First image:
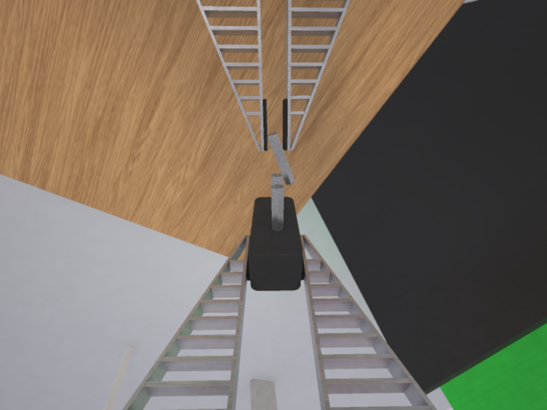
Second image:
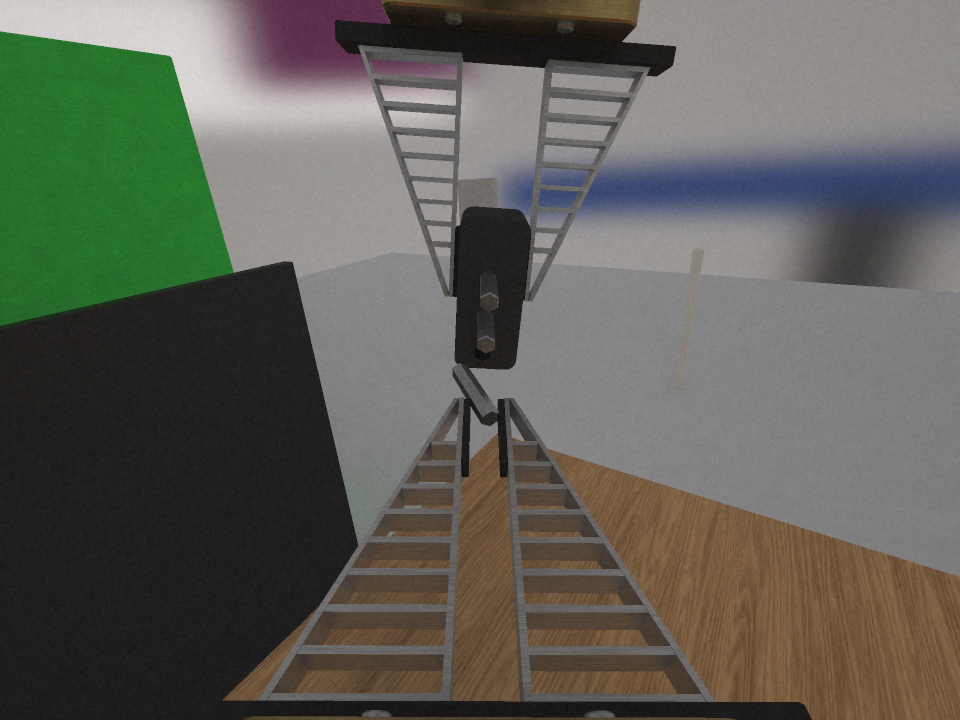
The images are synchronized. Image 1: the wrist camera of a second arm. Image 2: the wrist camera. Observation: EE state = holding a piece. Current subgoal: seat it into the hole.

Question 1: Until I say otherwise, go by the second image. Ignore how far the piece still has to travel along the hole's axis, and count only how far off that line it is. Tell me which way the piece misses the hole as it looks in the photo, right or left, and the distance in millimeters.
Left, 8.7 millimeters
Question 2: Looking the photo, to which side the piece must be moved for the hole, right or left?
Right
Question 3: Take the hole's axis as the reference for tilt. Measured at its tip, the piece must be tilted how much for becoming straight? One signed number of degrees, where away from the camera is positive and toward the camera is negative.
+2°
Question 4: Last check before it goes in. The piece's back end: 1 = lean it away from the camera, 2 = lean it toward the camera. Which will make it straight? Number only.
2
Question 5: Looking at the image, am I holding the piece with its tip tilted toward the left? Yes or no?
Yes
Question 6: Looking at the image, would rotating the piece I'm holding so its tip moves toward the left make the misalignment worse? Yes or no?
Yes
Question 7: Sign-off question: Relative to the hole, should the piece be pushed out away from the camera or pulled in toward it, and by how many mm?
In toward the camera, 1.2 mm
